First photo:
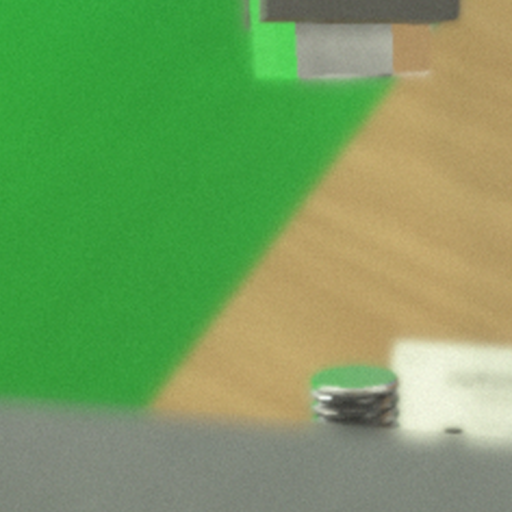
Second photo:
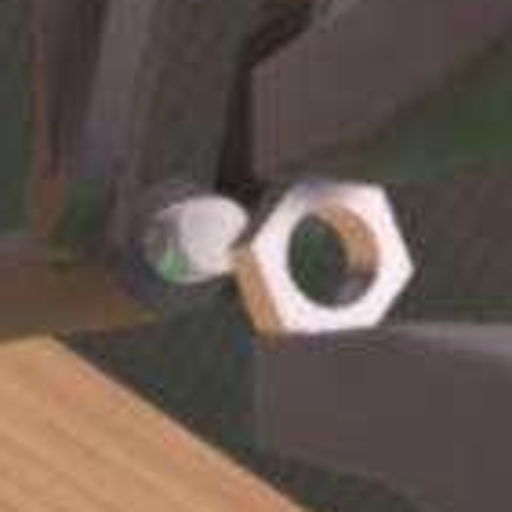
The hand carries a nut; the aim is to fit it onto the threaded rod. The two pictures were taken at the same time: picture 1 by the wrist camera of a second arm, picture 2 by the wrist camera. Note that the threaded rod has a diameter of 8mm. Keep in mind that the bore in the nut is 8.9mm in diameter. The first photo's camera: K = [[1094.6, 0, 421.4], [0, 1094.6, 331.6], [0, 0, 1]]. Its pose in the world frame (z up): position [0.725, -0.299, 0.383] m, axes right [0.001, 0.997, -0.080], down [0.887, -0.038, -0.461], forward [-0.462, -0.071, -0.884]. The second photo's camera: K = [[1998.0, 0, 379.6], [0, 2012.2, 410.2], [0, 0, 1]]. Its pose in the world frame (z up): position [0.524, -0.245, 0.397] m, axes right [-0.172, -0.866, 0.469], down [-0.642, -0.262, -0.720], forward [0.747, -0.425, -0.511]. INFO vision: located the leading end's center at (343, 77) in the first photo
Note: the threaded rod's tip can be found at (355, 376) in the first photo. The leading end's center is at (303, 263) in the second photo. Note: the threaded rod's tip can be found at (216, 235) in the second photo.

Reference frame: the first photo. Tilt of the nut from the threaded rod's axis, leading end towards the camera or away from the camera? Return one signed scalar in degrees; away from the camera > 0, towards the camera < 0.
0

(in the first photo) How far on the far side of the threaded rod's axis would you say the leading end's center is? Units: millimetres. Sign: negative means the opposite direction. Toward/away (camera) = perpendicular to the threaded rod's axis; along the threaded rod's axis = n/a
4

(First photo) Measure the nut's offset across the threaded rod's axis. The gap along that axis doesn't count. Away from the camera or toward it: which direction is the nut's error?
Away from the camera.

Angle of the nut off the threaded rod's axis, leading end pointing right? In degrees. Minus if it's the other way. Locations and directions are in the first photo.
1

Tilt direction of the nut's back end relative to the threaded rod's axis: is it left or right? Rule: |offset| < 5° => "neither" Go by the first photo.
neither
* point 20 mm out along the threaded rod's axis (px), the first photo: (350, 136)
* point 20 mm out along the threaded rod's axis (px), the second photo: (286, 216)
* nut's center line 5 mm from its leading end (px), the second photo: (325, 258)
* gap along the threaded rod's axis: 25 mm
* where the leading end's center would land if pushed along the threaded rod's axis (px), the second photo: (214, 280)
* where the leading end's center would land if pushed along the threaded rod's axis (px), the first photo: (349, 362)

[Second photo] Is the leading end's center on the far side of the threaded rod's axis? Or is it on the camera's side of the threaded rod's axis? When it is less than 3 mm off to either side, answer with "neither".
neither

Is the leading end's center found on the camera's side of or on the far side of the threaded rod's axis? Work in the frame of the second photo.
camera's side
